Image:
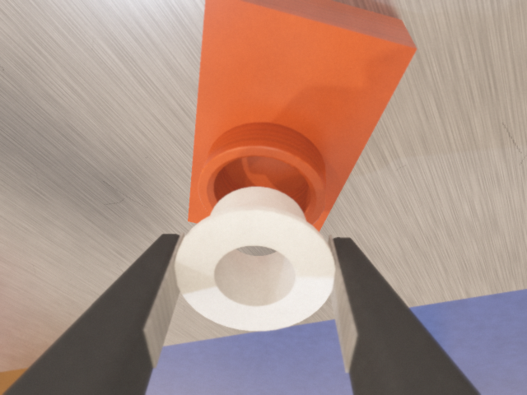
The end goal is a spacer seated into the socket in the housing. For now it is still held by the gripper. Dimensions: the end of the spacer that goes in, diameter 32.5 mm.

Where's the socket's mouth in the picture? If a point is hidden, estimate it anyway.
[260, 199]
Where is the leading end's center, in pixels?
[257, 229]
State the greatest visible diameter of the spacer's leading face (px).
98
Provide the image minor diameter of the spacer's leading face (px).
80
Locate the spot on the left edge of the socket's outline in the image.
[212, 191]
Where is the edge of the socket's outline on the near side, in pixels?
[267, 161]
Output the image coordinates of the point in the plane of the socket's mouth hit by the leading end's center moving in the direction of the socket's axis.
[261, 203]
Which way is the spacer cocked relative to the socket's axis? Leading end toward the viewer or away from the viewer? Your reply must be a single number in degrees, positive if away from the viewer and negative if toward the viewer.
15.2
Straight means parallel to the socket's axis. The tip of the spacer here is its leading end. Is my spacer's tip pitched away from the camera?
Yes.
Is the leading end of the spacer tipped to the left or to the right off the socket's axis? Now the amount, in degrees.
3.5 degrees left
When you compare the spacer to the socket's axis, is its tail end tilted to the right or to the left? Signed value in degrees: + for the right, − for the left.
3.5
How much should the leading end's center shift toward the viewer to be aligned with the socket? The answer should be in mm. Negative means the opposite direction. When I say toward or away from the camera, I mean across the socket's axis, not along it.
2
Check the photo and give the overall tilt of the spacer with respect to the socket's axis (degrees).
15.6
